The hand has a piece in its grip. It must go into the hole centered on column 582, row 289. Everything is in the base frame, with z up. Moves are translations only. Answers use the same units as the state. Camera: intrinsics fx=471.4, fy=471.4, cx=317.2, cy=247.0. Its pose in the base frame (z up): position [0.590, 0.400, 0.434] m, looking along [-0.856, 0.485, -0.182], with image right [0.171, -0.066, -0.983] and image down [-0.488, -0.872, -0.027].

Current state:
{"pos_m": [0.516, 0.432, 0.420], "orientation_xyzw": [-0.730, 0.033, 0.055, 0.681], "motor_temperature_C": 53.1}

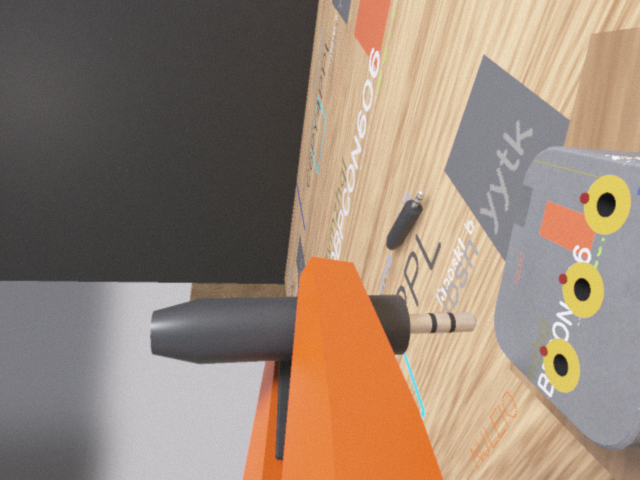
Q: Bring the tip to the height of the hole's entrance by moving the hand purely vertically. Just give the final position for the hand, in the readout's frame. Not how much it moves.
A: [0.516, 0.432, 0.402]
